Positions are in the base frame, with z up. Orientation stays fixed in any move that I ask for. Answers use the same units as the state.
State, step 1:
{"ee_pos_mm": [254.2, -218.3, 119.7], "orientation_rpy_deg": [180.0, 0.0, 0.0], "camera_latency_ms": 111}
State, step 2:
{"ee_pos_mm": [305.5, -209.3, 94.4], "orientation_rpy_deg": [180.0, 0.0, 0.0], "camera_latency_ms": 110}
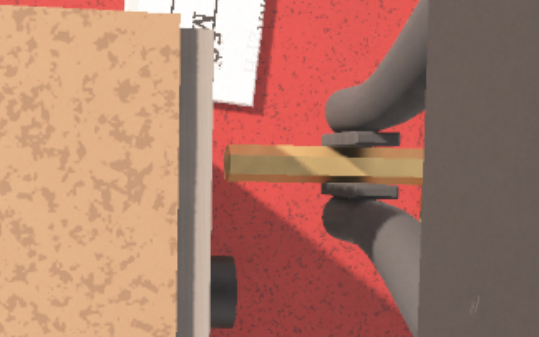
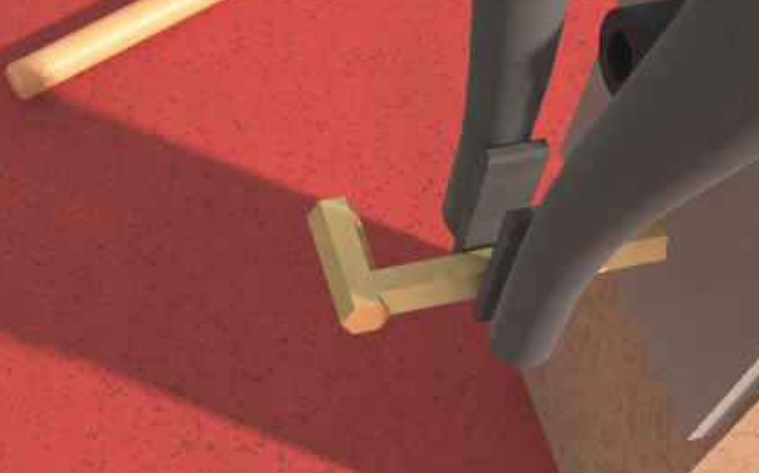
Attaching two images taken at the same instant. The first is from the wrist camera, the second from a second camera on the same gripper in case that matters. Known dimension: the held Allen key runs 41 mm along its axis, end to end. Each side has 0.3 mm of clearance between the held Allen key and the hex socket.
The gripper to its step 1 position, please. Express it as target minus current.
[-51.3, -9.0, 25.3]
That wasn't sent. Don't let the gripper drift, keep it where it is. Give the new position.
[305.5, -209.3, 94.4]
